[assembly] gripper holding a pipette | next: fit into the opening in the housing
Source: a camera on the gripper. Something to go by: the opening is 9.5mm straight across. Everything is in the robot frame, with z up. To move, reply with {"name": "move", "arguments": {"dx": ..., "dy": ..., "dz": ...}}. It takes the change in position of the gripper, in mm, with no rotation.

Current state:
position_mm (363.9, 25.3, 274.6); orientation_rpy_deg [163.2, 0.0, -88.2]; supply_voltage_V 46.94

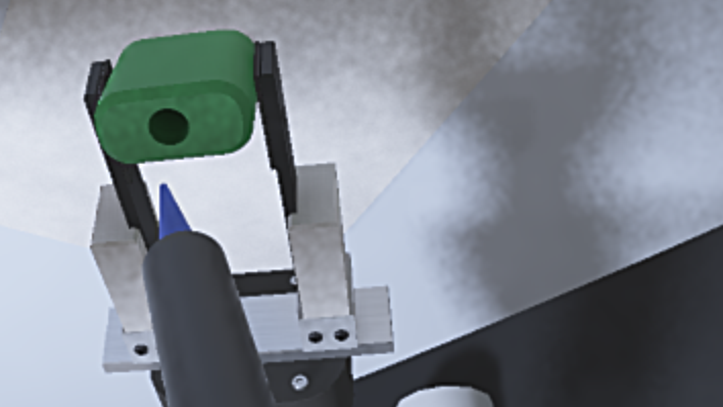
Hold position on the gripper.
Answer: {"name": "move", "arguments": {"dx": 0.0, "dy": 0.0, "dz": 0.0}}
